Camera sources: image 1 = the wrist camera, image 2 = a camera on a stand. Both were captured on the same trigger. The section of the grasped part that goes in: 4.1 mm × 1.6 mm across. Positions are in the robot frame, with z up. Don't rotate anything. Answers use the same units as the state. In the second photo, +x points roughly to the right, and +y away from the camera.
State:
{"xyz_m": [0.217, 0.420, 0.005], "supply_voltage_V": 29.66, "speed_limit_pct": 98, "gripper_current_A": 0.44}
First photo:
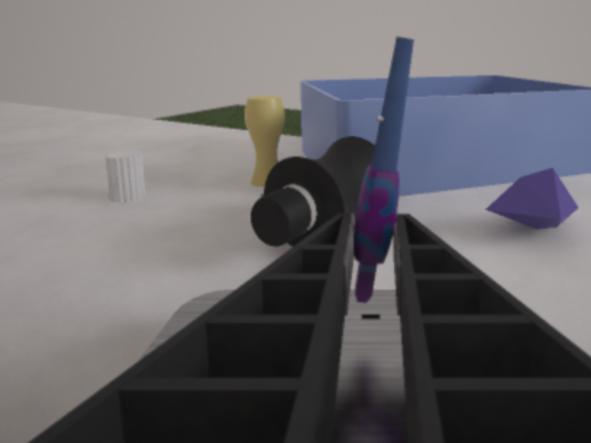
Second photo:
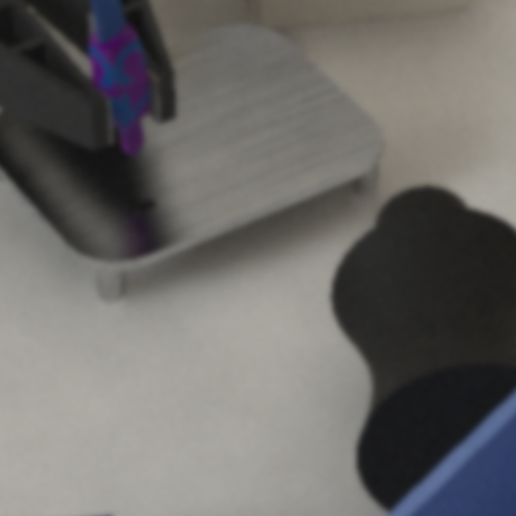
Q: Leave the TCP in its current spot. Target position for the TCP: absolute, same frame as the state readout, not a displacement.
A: [0.217, 0.420, 0.005]
